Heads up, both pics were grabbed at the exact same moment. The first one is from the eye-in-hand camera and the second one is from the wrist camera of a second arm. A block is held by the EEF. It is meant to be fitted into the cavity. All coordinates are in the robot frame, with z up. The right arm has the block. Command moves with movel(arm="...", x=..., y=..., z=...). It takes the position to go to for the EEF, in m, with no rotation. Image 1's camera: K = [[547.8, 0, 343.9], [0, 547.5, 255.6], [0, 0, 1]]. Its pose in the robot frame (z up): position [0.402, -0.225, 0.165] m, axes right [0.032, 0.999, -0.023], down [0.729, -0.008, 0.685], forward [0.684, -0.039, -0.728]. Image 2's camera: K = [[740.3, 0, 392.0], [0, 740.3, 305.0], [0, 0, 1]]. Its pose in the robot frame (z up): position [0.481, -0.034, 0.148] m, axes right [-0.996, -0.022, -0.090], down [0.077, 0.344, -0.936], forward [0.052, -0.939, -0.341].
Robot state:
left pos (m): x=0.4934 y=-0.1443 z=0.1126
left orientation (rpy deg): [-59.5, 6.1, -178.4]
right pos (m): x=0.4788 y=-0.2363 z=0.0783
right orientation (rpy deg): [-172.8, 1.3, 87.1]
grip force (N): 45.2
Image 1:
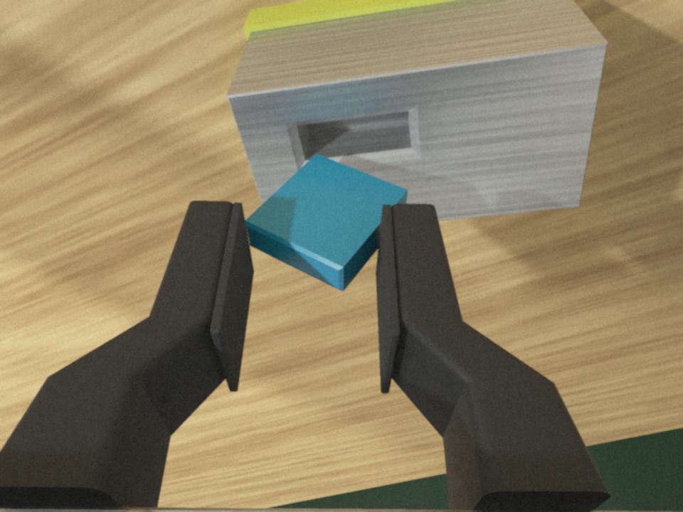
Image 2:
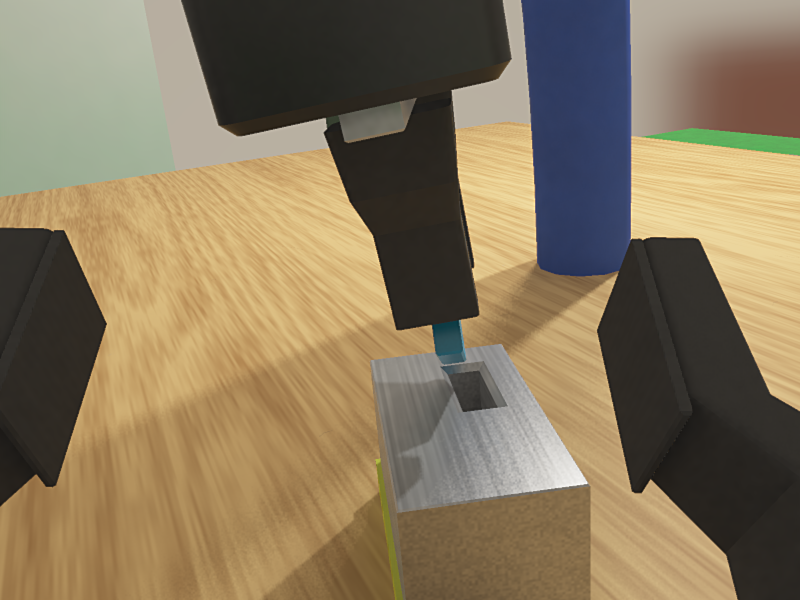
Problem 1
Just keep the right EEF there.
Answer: movel(arm="right", x=0.4788, y=-0.2363, z=0.0783)
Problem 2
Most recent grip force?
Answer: 45.2 N
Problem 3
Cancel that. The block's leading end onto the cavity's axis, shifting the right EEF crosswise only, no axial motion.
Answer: movel(arm="right", x=0.4737, y=-0.2379, z=0.0783)
